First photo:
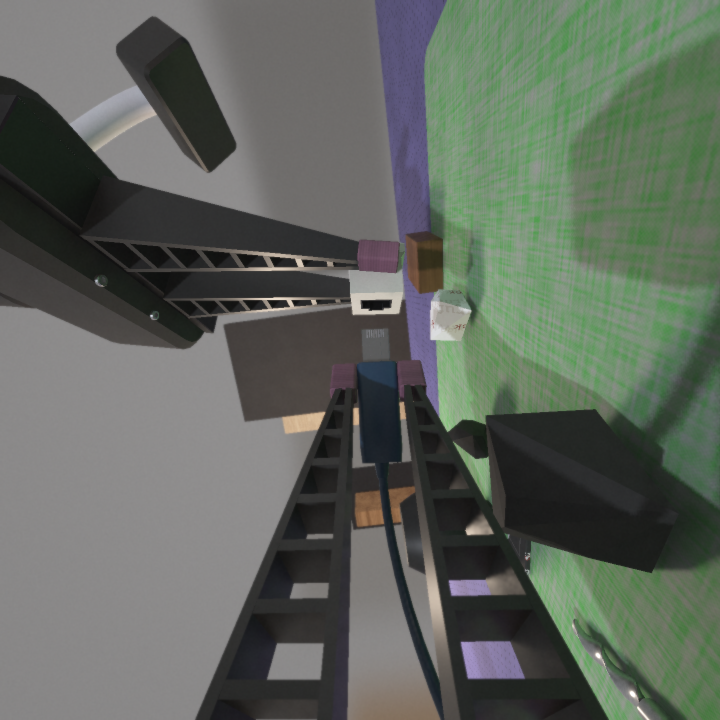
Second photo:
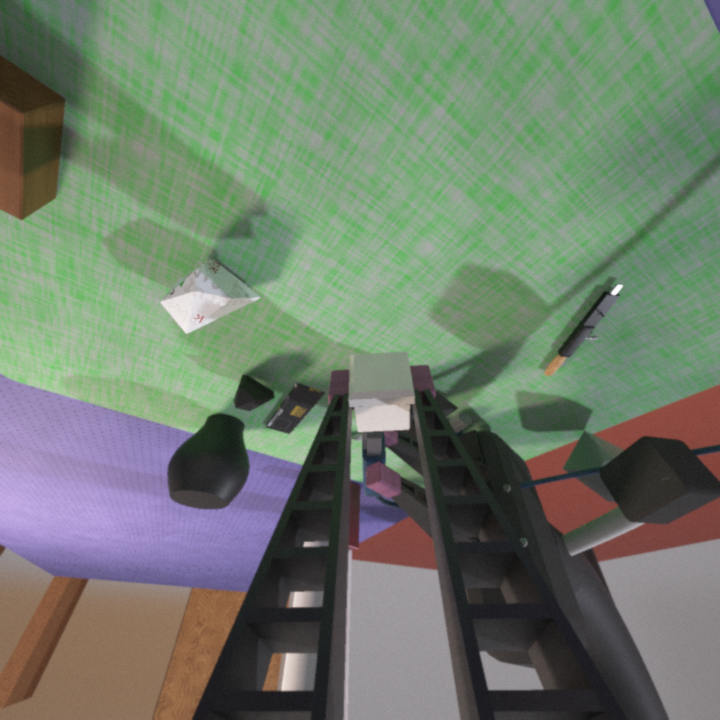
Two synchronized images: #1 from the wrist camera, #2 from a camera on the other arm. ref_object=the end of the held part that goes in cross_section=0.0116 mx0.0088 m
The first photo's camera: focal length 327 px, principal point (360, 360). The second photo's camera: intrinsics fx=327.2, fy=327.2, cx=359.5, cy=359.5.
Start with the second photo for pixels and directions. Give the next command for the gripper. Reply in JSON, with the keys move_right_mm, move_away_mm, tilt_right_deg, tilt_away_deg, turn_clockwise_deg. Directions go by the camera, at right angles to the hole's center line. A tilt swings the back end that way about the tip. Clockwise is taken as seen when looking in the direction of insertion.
{"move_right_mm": 4.3, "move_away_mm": 0.7, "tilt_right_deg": 4, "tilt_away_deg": -2, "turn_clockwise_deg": 0}
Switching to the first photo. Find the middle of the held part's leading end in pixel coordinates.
(374, 330)
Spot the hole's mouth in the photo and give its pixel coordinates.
(376, 304)
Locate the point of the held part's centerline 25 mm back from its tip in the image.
(377, 386)
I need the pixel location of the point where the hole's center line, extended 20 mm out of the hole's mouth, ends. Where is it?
(377, 347)
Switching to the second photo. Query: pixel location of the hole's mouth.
(382, 410)
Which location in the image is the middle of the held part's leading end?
(373, 427)
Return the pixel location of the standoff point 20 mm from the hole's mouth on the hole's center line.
(383, 436)
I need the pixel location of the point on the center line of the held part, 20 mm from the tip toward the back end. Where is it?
(373, 450)
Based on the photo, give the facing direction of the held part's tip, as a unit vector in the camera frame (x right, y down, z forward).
[-0.02, -0.72, -0.69]
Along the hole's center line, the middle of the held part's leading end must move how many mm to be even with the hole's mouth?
10.9 mm
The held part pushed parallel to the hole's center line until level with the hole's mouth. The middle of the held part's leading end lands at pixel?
(372, 412)
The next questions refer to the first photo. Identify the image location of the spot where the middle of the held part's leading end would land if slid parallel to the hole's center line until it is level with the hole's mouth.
(374, 308)
